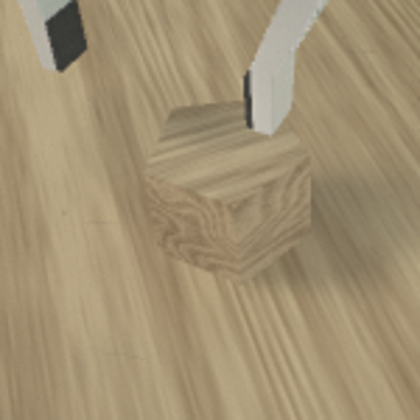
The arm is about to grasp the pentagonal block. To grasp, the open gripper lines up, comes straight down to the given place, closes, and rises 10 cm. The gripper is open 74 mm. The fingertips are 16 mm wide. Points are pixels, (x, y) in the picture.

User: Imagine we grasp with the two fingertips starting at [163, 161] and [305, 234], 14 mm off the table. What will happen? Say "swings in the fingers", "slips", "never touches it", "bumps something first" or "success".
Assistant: success
